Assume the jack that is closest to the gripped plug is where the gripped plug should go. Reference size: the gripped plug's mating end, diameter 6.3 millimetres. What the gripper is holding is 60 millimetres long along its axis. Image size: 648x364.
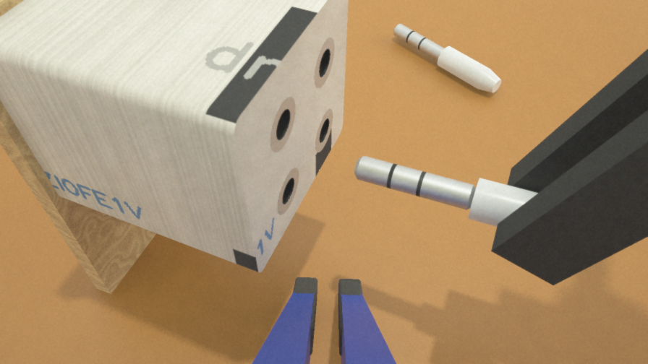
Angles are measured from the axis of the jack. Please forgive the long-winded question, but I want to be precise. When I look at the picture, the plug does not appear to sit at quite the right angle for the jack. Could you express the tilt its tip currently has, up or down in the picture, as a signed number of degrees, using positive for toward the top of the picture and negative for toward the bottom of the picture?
-2°

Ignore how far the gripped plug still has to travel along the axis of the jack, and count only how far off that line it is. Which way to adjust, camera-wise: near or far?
Far.

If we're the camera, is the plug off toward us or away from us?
toward us

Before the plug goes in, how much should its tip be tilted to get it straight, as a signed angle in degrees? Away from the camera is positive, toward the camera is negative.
-4°

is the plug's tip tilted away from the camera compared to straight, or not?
yes

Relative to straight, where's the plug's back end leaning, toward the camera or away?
It's leaning toward the camera.

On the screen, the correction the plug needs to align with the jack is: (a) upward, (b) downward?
(a) upward

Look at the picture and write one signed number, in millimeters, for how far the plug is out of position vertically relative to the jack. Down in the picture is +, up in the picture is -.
+6.4 mm

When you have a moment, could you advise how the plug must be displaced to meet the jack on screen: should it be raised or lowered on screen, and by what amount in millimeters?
Raised, 6.4 mm
